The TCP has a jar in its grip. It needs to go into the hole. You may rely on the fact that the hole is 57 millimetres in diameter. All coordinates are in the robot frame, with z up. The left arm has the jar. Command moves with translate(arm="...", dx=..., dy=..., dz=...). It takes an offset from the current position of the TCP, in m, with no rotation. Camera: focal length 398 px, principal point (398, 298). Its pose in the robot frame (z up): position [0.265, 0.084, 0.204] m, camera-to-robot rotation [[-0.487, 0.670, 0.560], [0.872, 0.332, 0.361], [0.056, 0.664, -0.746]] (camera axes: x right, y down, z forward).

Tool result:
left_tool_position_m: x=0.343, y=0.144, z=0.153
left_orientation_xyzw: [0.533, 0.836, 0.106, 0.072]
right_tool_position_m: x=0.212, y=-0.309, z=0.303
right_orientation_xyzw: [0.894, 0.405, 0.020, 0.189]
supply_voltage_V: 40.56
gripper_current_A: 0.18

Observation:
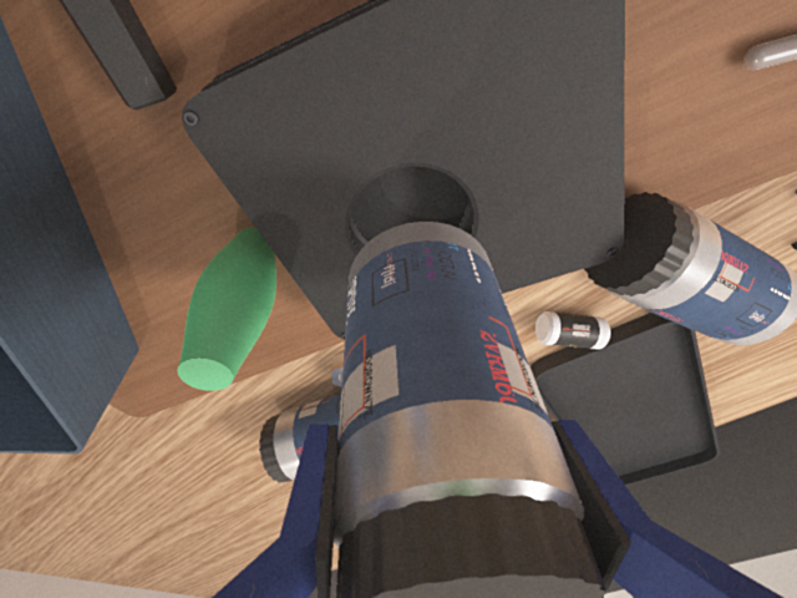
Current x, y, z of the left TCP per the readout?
x=0.343, y=0.144, z=0.153
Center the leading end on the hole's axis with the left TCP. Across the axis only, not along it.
translate(arm="left", dx=0.000, dy=0.000, dz=0.000)
